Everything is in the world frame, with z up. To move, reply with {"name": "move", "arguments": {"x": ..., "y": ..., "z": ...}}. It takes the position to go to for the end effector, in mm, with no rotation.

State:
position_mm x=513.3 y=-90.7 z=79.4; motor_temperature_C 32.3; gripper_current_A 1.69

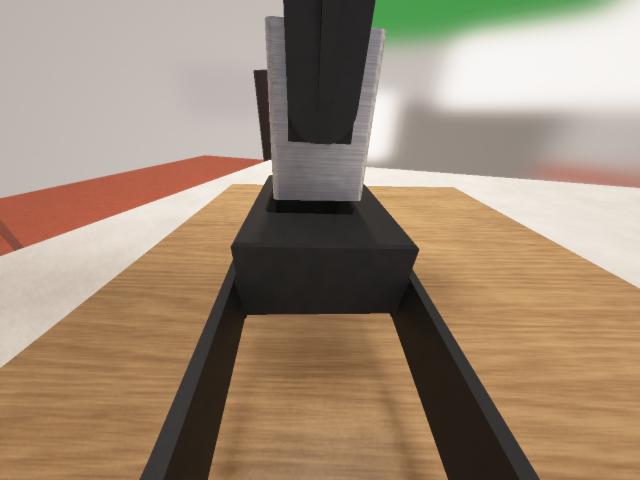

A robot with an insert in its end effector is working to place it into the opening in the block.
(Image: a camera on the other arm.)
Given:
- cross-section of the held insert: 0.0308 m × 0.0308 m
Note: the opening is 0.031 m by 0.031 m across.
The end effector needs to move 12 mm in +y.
{"name": "move", "arguments": {"x": 513.3, "y": -78.7, "z": 79.4}}
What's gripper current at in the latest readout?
1.69 A
